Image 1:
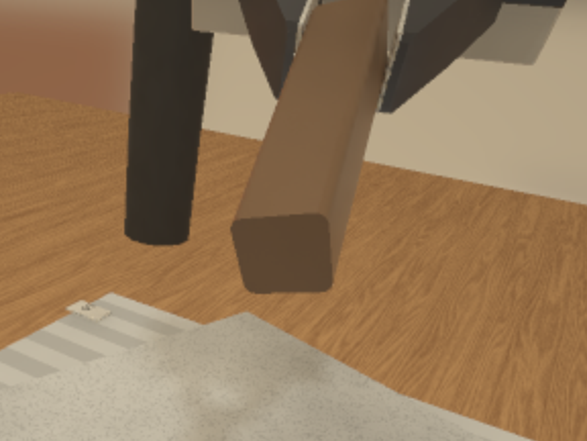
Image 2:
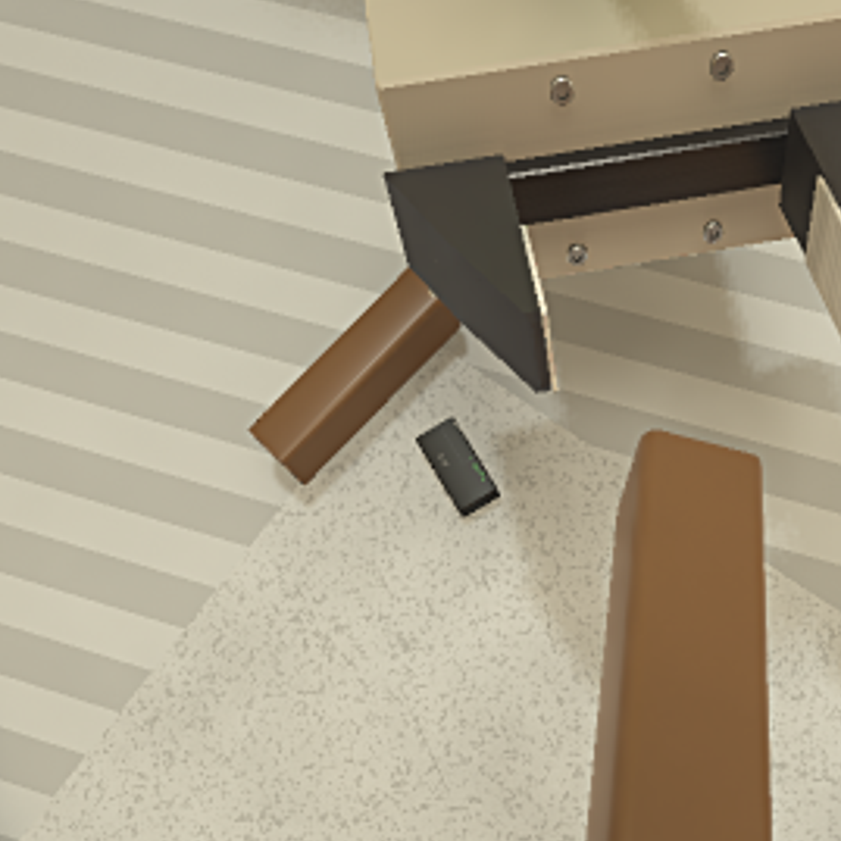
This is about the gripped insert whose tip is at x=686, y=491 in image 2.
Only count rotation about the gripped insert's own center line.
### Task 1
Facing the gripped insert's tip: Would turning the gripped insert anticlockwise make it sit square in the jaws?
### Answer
No
